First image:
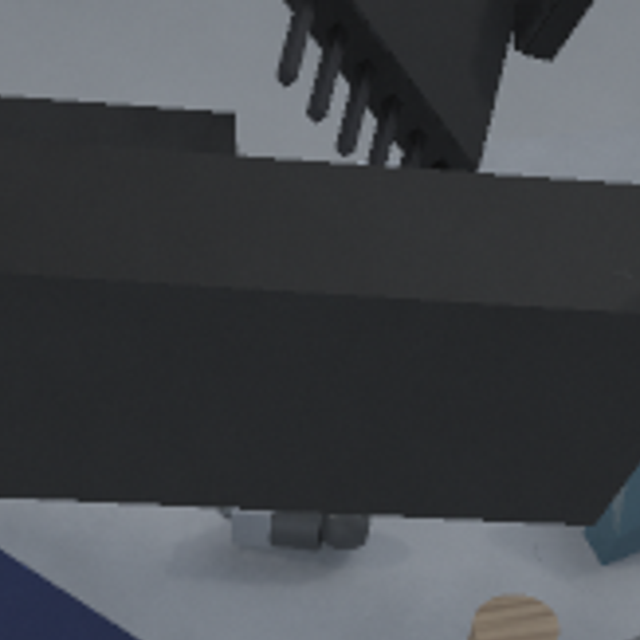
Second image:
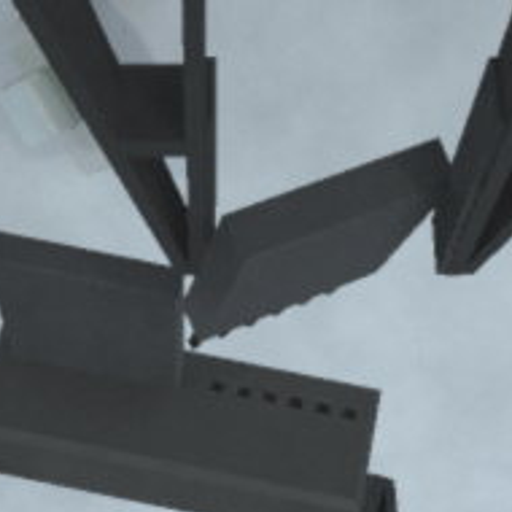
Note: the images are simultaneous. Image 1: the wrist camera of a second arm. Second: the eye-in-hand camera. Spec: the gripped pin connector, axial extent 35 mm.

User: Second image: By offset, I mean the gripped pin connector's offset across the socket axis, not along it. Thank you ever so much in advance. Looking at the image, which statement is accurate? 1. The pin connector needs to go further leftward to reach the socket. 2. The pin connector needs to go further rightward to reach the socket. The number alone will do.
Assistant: 2
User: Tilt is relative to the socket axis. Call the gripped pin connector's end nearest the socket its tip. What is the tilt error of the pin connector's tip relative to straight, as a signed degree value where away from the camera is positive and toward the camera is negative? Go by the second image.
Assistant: +13°
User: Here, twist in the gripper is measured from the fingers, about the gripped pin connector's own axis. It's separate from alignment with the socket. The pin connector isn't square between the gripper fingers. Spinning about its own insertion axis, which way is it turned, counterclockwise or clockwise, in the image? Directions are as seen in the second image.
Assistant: counterclockwise
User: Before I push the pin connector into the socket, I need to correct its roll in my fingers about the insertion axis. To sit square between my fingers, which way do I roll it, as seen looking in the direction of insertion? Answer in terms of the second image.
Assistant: Clockwise
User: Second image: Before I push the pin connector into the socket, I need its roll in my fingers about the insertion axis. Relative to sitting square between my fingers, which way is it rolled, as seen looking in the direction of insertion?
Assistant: Counterclockwise
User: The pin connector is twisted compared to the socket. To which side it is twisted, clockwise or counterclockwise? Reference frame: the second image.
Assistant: Counterclockwise
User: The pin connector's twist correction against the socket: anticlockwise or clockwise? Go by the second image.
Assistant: The twist correction is clockwise.
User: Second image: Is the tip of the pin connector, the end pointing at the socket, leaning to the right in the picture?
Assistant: No
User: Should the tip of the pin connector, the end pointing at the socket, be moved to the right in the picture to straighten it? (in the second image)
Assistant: Yes
